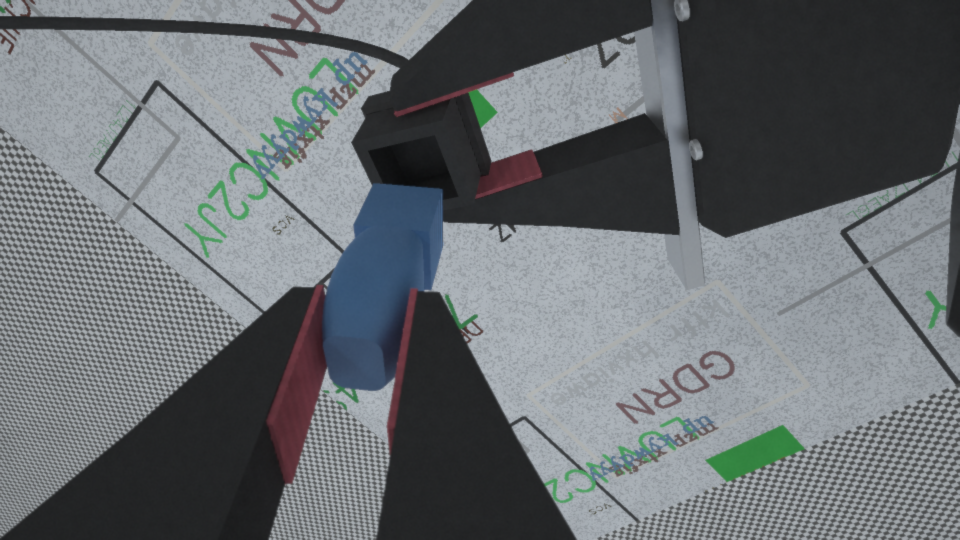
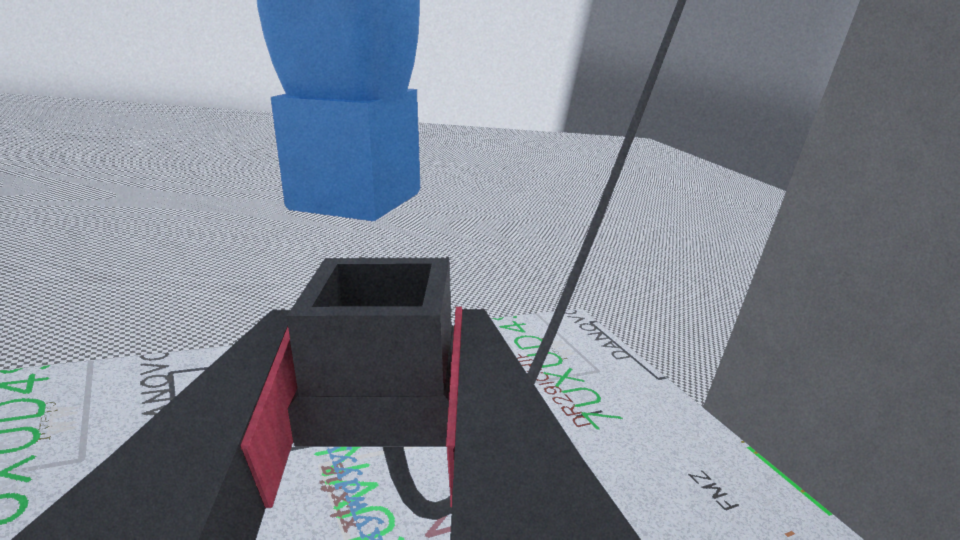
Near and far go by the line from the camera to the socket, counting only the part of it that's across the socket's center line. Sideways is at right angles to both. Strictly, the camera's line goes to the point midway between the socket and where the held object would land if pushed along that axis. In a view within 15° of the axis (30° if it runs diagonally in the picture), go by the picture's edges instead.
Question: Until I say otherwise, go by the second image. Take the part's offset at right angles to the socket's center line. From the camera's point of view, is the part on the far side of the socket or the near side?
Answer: The near side

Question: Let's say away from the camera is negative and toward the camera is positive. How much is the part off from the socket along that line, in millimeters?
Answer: +1.2 mm

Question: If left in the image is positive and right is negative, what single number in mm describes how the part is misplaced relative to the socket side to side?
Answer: +2.0 mm

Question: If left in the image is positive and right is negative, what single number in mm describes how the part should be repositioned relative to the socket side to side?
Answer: -2.0 mm

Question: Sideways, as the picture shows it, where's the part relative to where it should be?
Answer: Too far left
